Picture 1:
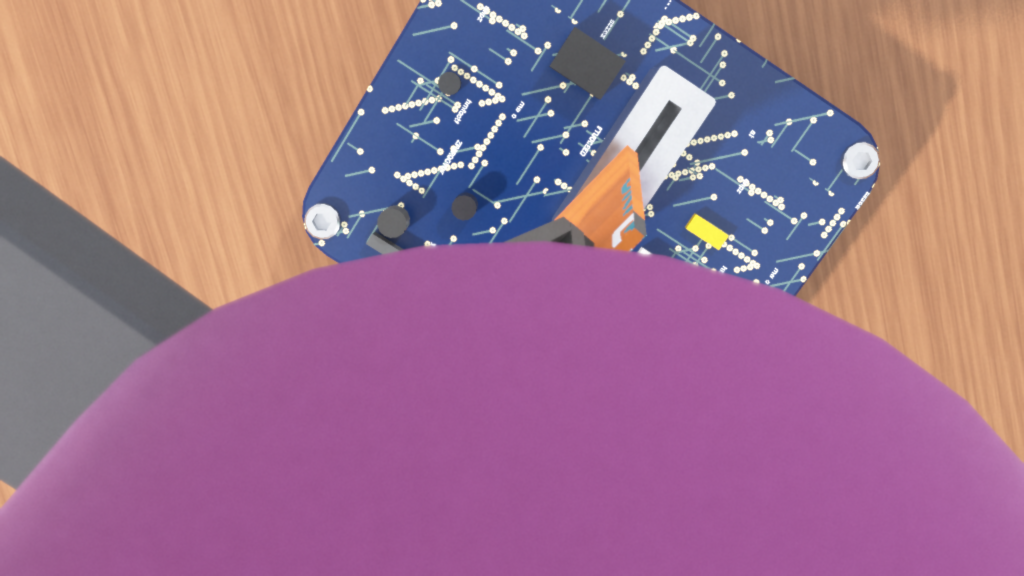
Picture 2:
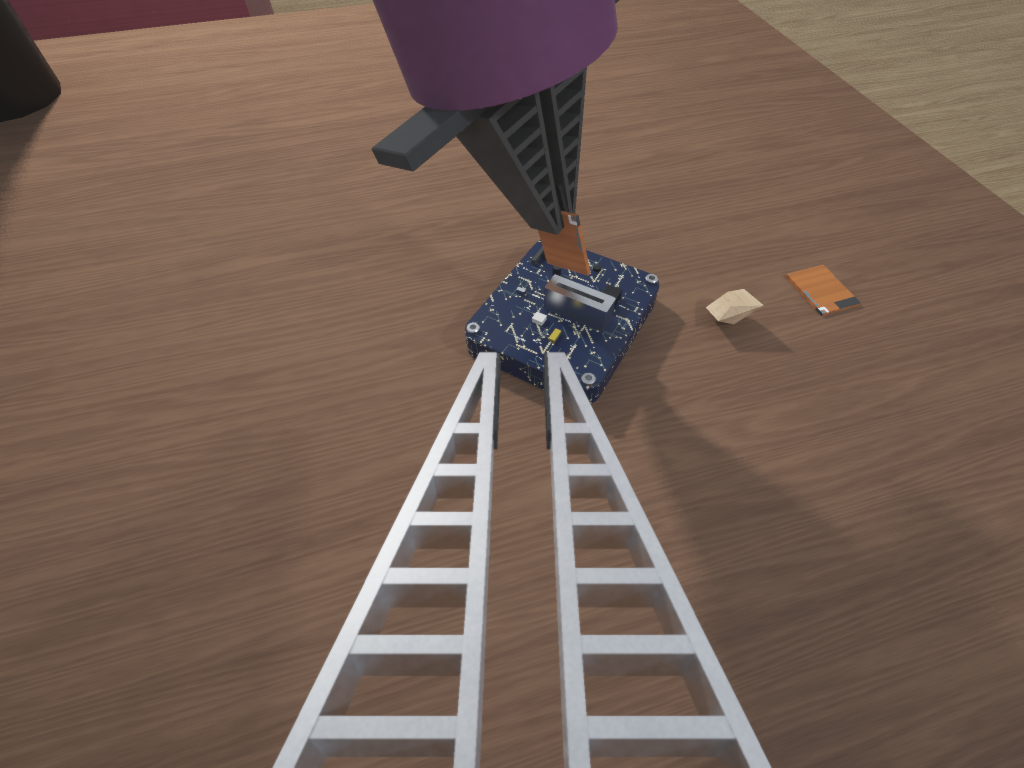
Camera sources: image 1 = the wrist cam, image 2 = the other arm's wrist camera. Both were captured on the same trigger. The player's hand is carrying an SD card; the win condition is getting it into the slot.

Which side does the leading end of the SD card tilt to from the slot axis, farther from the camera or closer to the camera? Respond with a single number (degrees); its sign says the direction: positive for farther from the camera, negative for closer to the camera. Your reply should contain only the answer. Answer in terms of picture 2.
-1
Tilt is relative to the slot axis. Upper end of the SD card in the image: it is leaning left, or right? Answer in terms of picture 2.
left
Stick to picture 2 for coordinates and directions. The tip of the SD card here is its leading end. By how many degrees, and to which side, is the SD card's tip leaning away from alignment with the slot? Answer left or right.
15 degrees, right
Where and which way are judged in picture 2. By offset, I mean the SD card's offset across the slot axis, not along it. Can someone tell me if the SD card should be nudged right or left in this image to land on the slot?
It should be nudged right.
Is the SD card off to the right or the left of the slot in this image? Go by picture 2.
The left
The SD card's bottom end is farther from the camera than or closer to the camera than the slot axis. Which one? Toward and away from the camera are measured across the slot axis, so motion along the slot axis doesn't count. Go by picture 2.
Farther
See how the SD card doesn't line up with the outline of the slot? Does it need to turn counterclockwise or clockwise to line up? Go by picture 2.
counterclockwise
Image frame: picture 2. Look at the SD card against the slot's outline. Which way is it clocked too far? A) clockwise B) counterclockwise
A
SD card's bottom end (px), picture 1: (579, 202)
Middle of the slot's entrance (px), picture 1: (633, 167)
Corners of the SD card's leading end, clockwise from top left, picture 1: (627, 144), (637, 153), (534, 257), (525, 249)
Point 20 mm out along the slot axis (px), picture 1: (647, 179)
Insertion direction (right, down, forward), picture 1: [0.02, -0.20, 0.98]
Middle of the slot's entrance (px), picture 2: (579, 292)
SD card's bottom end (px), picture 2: (568, 268)
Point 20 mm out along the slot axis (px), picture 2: (583, 259)
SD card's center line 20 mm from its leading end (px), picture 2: (559, 233)
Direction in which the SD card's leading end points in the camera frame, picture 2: [0.25, 0.61, 0.75]
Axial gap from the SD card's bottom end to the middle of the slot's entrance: 7 mm
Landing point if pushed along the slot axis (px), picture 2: (567, 279)
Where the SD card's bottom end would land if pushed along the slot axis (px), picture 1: (577, 197)
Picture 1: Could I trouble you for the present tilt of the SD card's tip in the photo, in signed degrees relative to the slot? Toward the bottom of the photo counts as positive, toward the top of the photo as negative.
-15°
